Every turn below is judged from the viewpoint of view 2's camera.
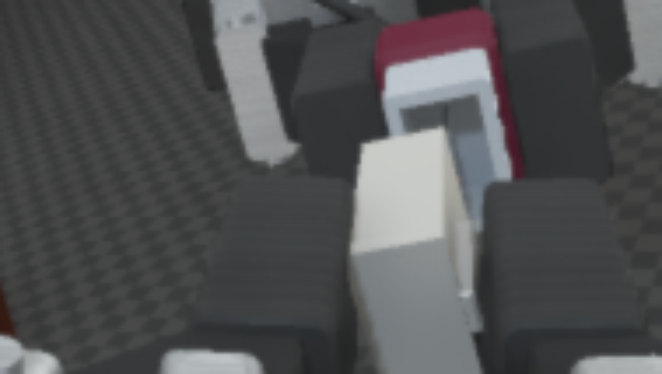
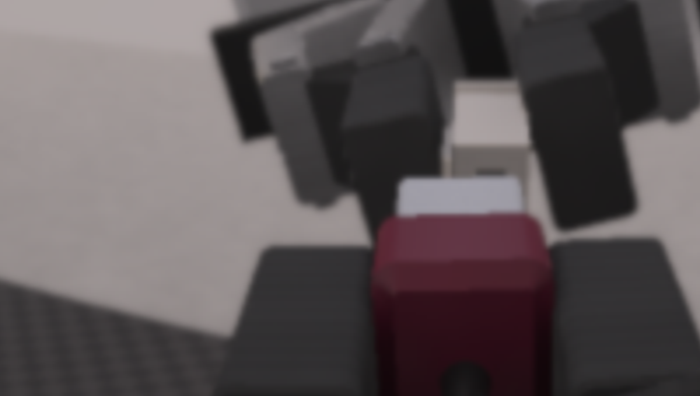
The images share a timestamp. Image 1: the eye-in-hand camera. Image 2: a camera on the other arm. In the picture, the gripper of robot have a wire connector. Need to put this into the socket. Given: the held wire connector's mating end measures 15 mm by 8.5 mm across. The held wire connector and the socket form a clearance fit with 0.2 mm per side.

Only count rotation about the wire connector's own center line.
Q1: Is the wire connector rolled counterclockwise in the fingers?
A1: no
